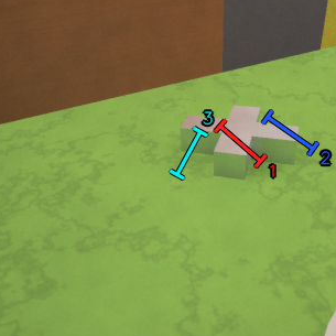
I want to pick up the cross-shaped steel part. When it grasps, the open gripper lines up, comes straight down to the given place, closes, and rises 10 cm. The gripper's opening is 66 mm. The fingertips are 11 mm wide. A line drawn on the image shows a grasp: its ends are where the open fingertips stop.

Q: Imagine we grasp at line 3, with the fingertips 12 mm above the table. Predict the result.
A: A finger hits the cross-shaped steel part on the way in.
